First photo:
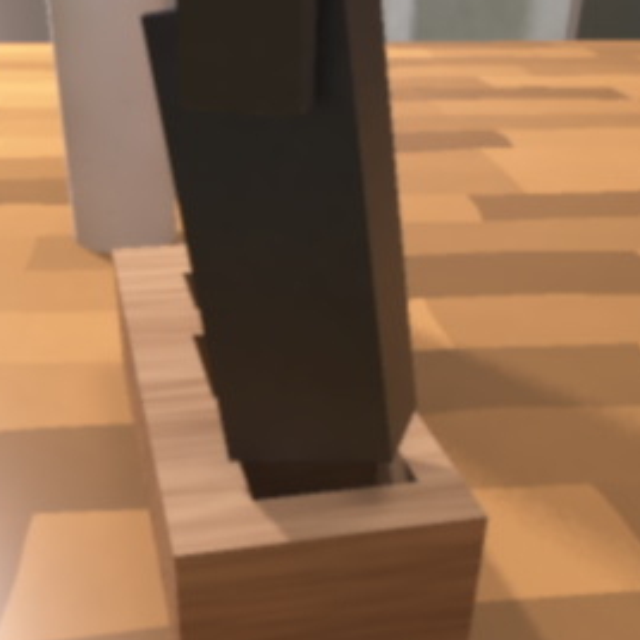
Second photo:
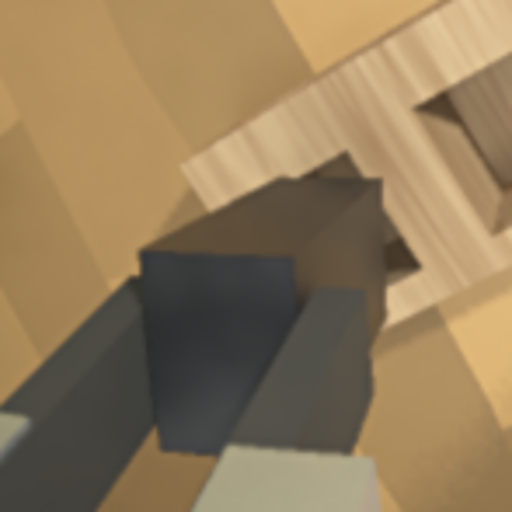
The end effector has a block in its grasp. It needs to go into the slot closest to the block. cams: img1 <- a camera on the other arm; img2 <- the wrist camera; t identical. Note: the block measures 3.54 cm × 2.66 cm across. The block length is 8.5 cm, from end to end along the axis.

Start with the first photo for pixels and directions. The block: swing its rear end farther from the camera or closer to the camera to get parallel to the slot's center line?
closer
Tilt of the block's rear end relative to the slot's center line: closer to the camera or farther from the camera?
farther
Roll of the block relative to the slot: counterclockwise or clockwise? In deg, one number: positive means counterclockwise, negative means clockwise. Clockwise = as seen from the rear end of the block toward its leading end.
-29.7
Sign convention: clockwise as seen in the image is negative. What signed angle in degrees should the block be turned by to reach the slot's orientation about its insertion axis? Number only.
29.7
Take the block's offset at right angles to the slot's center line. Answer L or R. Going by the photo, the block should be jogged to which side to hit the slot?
L
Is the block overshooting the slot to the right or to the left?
right
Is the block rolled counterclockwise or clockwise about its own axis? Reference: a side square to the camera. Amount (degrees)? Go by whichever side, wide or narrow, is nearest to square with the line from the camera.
18.8 deg clockwise
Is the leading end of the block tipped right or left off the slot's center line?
right
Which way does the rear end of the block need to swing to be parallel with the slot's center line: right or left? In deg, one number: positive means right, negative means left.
9.2
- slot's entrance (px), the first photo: x=320, y=458
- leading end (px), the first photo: x=325, y=435
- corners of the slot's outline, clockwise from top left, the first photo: x=229, y=436, x=380, y=420, x=418, y=482, x=252, y=501
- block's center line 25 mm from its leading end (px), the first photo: x=309, y=325
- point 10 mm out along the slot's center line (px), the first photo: x=322, y=418
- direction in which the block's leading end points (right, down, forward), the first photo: [0.14, 0.86, 0.49]
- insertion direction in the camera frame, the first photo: [-0.01, 0.83, 0.56]
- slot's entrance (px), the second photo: x=341, y=234
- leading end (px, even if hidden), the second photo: x=332, y=247
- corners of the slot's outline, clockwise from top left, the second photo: x=260, y=198, x=346, y=149, x=424, y=268, x=337, y=312
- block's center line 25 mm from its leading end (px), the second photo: x=308, y=271
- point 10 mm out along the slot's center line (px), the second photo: x=332, y=249
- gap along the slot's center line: 0.6 cm
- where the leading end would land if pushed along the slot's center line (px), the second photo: x=339, y=237
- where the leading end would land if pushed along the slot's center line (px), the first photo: x=324, y=460
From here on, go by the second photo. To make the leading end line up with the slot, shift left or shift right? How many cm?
0.1 cm right
